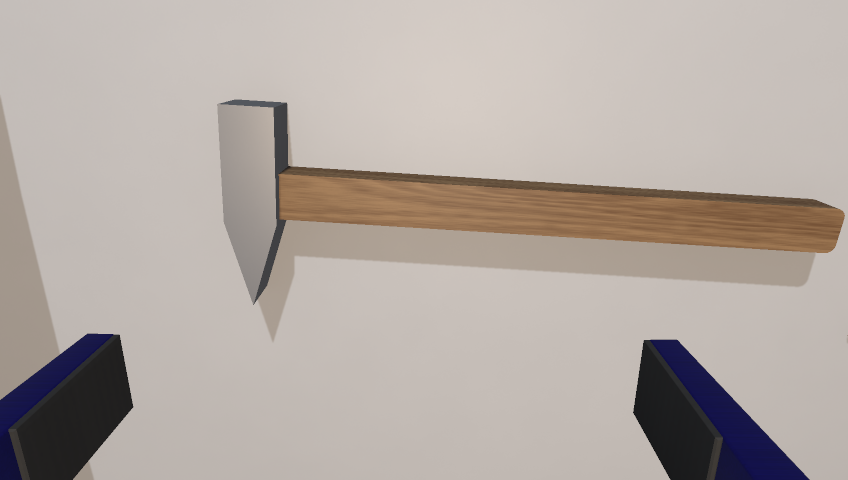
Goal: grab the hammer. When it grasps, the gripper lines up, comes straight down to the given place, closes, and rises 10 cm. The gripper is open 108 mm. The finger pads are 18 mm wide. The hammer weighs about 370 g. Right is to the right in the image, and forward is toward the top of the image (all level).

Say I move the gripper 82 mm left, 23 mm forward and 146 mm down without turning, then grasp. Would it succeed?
Yes

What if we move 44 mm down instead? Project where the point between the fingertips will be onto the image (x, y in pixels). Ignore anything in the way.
(394, 290)

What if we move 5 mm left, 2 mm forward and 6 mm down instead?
(362, 353)

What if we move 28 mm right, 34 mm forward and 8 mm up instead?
(529, 235)

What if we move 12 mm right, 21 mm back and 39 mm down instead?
(435, 364)

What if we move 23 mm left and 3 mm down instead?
(278, 364)
